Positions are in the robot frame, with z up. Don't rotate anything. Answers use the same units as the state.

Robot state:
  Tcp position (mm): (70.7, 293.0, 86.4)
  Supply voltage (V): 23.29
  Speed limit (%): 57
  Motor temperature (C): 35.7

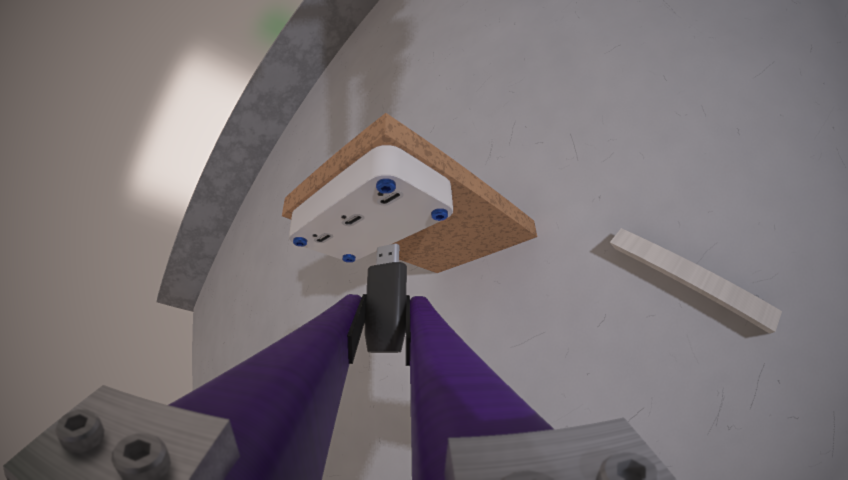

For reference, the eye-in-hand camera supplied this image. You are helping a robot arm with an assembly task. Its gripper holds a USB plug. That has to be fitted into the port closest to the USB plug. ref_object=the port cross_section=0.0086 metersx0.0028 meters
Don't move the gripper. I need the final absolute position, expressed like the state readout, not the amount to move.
(70.7, 293.0, 86.4)
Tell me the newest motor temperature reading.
35.7 C
